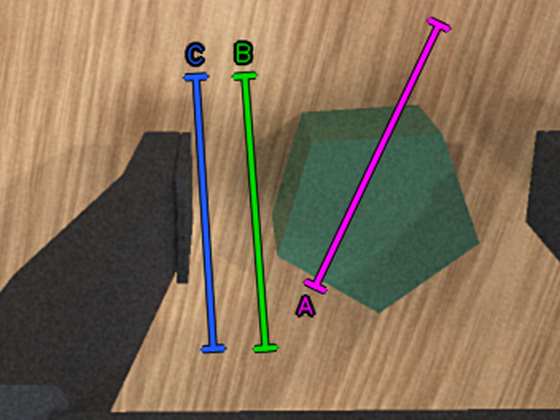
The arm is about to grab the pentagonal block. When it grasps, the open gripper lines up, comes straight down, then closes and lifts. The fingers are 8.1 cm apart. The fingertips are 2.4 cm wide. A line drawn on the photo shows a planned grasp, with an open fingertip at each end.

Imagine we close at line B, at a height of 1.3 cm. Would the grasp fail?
Yes.
